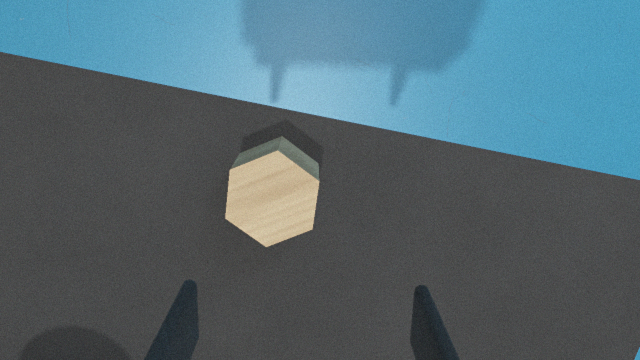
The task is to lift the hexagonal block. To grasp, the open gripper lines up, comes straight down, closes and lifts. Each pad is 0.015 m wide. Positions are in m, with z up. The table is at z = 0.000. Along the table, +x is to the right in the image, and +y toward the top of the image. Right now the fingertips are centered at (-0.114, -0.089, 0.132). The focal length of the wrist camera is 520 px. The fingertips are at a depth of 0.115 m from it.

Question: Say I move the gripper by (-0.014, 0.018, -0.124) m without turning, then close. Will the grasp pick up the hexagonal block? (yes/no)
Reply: no
